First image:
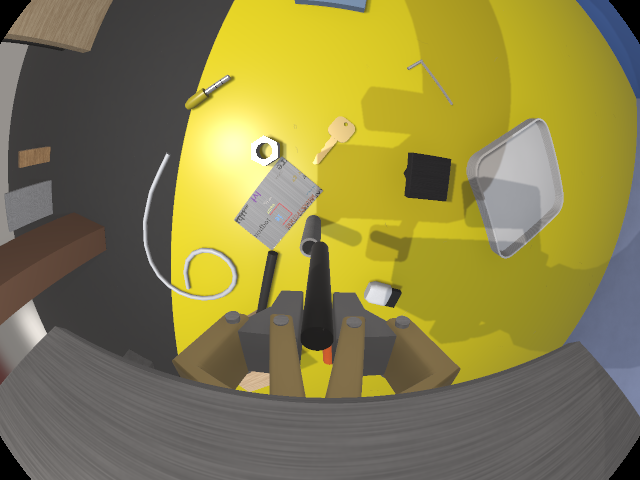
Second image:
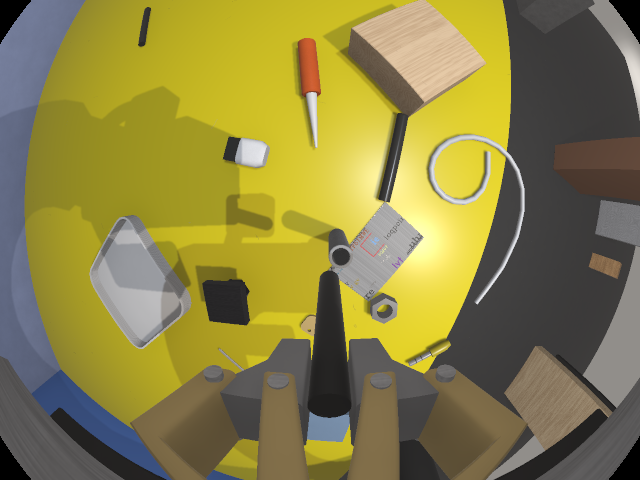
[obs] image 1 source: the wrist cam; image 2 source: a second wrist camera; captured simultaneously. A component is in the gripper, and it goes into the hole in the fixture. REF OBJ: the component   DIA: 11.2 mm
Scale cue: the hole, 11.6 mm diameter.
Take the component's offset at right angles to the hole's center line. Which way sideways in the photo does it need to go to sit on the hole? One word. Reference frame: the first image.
left
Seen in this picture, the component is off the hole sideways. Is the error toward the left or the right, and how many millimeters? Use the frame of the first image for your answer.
Toward the right, 7.1 mm
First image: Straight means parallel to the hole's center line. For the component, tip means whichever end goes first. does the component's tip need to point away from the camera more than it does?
no
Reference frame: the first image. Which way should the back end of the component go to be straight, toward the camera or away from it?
Away from the camera, by 1.7°.
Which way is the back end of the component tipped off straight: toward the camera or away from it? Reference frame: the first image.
The back end is tipped toward the camera.
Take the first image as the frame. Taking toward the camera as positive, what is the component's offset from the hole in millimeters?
8.1 mm
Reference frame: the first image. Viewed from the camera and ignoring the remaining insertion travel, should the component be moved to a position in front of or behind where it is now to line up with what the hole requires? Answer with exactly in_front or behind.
behind
